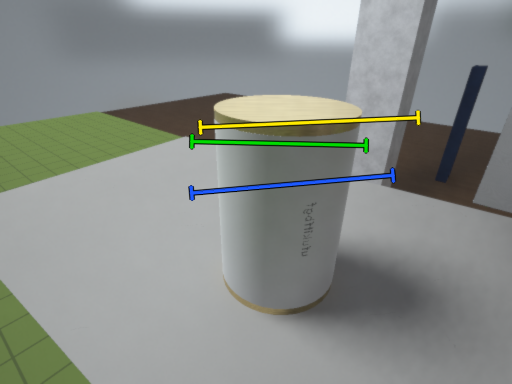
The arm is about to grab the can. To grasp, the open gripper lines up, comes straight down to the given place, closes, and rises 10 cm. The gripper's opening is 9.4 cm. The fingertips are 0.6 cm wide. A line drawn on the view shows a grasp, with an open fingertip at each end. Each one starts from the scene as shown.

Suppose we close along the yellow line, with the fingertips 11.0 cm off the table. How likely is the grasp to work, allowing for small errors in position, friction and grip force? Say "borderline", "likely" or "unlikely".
unlikely

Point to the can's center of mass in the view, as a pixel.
(281, 200)

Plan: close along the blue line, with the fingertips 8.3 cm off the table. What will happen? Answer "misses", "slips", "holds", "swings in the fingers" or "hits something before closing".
slips
